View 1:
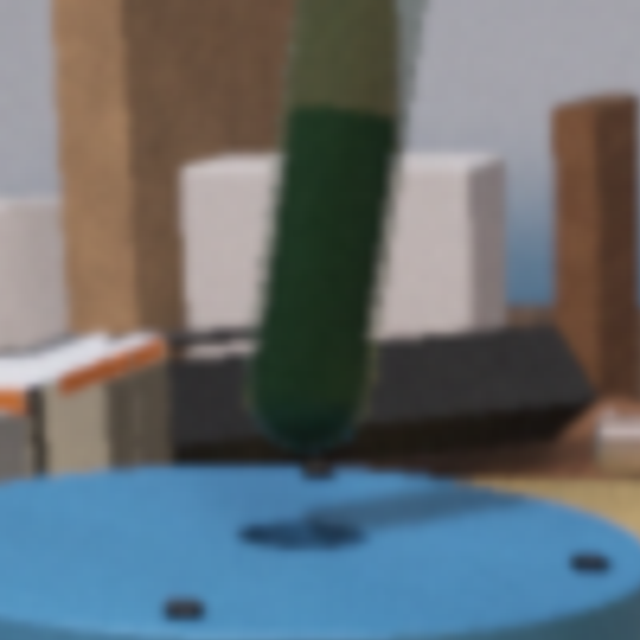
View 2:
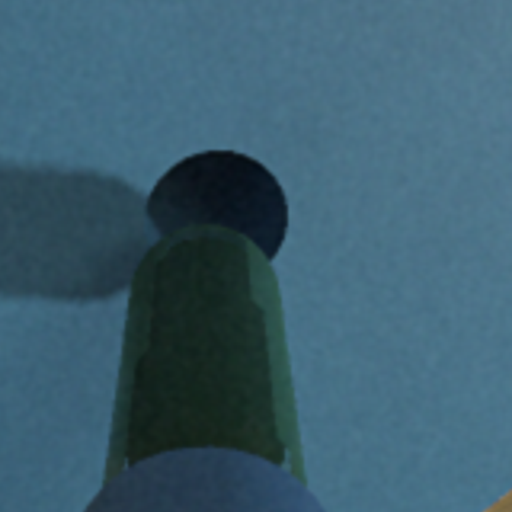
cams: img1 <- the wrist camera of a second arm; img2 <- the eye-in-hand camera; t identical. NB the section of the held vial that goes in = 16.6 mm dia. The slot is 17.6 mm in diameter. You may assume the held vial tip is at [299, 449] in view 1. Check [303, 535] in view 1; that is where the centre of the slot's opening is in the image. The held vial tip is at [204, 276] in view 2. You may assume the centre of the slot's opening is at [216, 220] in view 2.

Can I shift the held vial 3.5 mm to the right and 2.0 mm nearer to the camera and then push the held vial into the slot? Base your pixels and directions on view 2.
No. Tilt the held vial's rear end 6 degrees to the right and 4 degrees further from the camera, pivoting on its leading end. Then make that move, and push it straight in.
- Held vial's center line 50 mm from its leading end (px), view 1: [351, 70]
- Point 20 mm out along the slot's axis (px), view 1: [307, 384]
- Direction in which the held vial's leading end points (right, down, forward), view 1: [-0.14, 0.96, 0.23]
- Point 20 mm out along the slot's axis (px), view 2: [239, 280]
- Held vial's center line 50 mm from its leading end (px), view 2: [204, 472]
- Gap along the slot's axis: 10.8 mm
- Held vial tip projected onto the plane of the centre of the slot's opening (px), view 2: [194, 244]
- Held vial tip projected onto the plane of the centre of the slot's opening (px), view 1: [297, 529]
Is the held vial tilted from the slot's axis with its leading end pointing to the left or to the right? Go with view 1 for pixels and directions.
Left
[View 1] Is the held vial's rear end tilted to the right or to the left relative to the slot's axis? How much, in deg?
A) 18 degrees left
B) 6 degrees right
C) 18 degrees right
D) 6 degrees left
B
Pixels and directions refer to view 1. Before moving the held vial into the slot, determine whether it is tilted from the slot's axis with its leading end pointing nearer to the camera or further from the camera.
Nearer
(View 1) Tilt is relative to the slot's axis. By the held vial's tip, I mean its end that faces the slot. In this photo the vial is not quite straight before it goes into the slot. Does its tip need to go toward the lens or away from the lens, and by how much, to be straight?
Away from the lens, 4°
